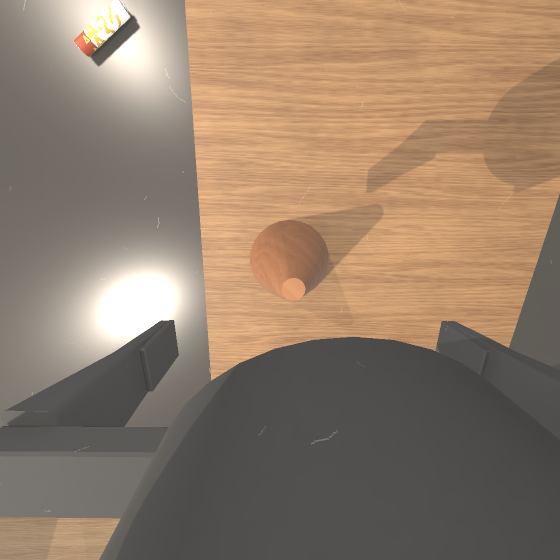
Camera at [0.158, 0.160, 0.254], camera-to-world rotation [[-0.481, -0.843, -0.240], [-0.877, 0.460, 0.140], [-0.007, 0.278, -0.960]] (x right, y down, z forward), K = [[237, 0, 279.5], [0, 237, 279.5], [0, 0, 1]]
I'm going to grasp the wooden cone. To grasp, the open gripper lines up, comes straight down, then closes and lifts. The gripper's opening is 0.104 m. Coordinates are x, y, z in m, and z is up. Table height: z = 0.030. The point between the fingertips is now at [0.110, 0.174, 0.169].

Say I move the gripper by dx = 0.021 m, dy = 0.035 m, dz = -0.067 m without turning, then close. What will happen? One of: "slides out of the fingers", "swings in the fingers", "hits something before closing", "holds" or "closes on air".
holds

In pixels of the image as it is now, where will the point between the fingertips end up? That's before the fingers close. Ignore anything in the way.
[235, 284]

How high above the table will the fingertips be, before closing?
0.072 m
